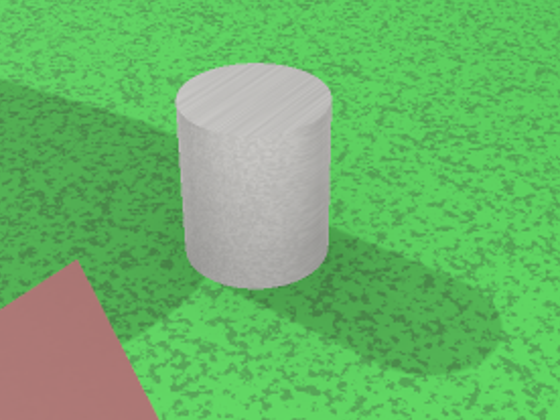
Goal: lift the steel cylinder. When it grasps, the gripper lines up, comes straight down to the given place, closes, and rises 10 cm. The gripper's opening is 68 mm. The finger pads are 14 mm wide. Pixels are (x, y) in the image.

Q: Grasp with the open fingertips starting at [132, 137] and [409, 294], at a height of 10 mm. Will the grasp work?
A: Yes.
